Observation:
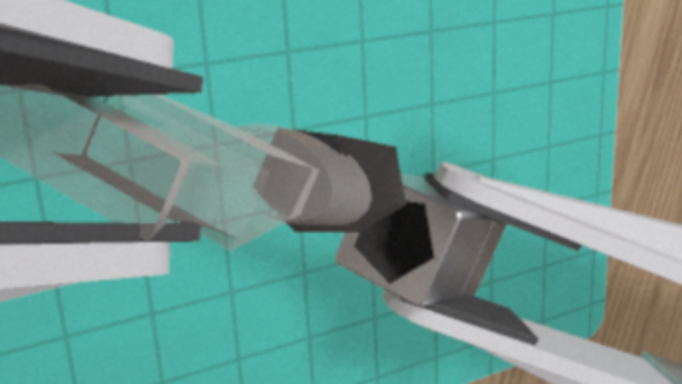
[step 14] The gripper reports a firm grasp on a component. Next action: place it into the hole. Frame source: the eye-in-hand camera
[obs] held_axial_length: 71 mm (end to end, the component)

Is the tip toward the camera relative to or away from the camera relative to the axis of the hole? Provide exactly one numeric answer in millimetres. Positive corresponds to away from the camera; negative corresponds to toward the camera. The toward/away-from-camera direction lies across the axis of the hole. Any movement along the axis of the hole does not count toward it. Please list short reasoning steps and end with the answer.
Tip at (367, 183), hole at (395, 237)
Gap along the axis ≈ 23.6 mm
Pushed straight in, it lands at (419, 188)
Its miss has a component of 22.0 px toward the camera
Scale that way ≈ 4.69 px/mm
Offset = 22.0 / 4.69 = 4.7 mm
So: -4.7

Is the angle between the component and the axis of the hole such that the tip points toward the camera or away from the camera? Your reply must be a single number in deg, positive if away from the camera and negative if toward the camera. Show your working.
If it were straight, the component would be seen about 26° from end-on
It's seen about 26° from end-on
Its tail end leans 26 - 26 = 0°
So: 0

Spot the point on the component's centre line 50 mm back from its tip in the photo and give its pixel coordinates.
(193, 164)

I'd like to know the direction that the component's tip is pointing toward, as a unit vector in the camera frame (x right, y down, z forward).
[0.30, 0.02, 0.95]

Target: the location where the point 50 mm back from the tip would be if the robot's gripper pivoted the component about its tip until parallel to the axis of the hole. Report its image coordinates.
(193, 164)
